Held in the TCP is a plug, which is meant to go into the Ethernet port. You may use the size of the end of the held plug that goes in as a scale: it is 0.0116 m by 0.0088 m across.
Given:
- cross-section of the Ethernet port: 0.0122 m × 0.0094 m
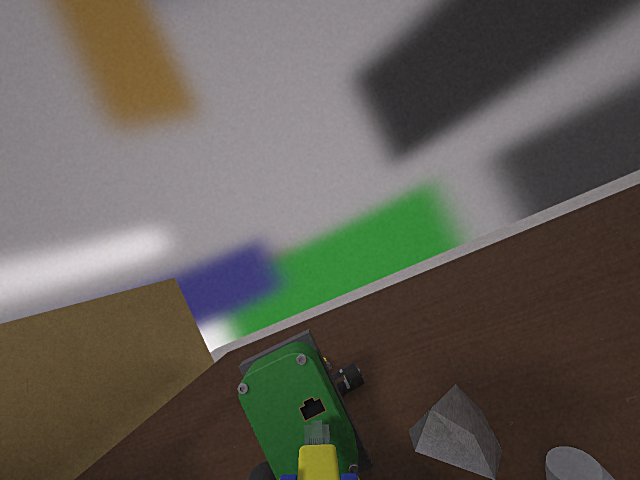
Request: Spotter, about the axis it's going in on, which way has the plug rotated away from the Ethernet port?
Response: Clockwise
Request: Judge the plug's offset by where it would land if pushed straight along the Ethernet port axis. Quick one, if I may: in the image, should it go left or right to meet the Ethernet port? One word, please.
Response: left
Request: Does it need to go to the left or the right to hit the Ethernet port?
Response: left
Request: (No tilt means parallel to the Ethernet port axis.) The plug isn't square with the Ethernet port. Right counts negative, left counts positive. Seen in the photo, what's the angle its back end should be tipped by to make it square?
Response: 3°
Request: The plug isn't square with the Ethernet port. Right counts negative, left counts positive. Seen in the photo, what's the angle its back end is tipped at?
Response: -3°
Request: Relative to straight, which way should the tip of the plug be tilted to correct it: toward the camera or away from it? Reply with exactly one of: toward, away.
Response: away
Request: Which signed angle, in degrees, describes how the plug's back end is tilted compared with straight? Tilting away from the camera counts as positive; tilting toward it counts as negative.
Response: +3°
